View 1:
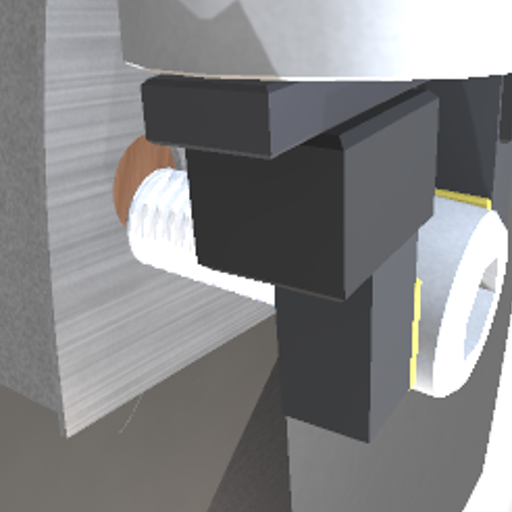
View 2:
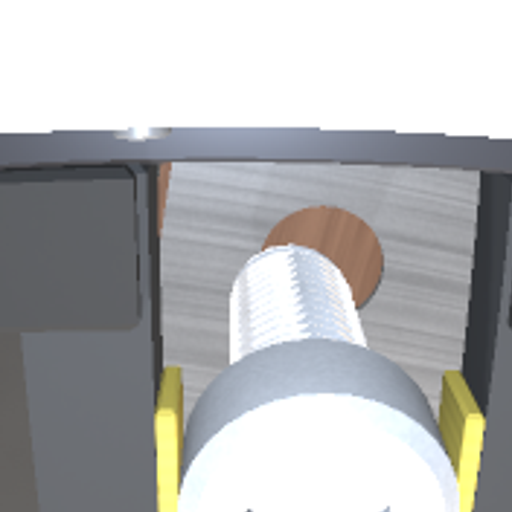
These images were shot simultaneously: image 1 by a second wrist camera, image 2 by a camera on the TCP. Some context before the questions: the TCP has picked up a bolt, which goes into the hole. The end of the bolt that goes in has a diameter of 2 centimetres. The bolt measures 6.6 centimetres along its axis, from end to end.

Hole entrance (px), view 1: (149, 183)
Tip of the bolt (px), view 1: (157, 215)
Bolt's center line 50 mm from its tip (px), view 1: (391, 281)
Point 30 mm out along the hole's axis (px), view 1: (272, 208)
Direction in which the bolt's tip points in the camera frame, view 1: [-0.89, -0.30, 0.36]
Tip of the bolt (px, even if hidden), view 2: (289, 298)
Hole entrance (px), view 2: (321, 265)
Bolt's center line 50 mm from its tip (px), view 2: (311, 454)
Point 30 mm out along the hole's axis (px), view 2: (339, 330)
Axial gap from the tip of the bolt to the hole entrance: 7 mm
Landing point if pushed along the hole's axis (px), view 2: (287, 285)
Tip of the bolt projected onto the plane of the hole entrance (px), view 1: (133, 210)

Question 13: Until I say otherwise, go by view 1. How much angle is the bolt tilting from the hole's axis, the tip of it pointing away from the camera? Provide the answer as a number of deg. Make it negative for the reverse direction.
-1

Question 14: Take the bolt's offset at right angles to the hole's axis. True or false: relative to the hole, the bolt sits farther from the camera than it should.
False

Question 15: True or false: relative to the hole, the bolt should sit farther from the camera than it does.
True

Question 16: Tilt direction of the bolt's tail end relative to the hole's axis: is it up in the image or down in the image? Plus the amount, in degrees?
Down, 2 degrees

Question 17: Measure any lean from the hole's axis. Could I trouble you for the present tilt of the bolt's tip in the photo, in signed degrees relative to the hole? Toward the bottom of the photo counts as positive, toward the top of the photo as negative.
-2°

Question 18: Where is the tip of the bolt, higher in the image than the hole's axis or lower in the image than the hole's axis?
Lower

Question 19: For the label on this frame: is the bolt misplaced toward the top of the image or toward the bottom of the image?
Bottom

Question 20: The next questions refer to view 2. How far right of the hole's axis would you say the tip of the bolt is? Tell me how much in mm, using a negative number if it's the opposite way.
-6

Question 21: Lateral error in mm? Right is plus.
-6 mm
